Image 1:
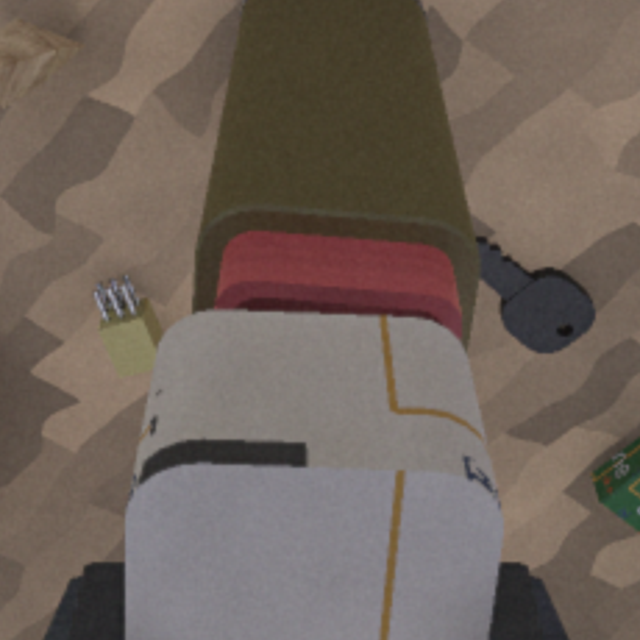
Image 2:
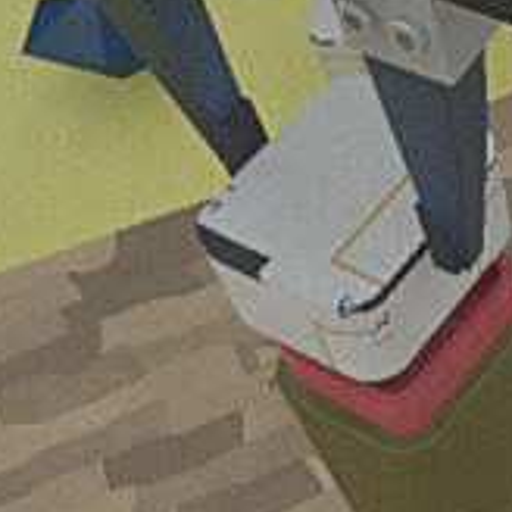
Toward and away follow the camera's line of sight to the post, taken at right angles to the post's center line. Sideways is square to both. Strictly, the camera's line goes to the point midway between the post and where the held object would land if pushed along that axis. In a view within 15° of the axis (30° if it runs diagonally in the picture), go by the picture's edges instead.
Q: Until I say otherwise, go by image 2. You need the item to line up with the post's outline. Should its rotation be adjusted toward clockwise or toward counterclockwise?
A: It should be adjusted toward clockwise.
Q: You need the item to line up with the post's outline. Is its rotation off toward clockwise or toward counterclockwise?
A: It's off toward counterclockwise.
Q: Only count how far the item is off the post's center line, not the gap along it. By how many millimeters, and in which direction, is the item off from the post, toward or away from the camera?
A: 2.7 mm away from the camera
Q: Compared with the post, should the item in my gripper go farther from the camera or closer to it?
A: It should go closer to the camera.
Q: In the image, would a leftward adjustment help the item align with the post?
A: No
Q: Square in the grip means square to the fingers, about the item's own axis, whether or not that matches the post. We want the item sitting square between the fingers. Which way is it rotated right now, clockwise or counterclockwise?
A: Right now it's rotated clockwise, by 3°.
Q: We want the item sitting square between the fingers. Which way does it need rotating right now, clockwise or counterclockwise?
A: It needs rotating counterclockwise, by 3°.
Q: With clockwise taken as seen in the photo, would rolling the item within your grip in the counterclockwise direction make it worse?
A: No
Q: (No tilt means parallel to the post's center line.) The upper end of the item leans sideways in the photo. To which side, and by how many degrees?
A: Right, 2°
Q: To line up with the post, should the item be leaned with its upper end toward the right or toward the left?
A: Its upper end should be leaned toward the left.
